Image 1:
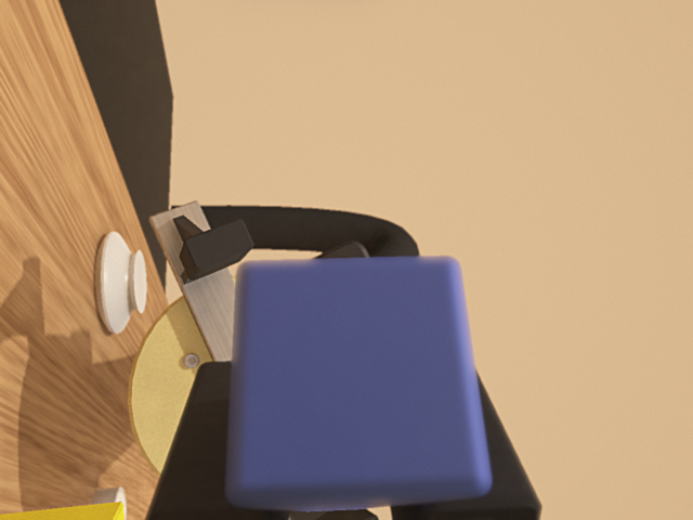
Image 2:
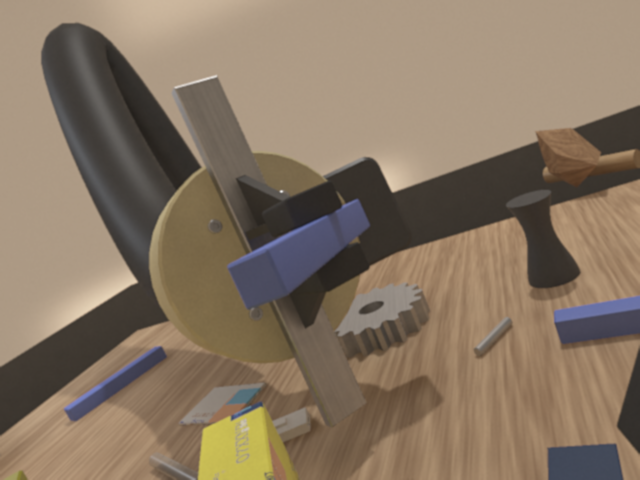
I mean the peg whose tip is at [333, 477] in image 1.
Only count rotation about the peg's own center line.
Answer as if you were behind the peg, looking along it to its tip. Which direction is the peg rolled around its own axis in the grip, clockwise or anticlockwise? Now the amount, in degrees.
0 deg
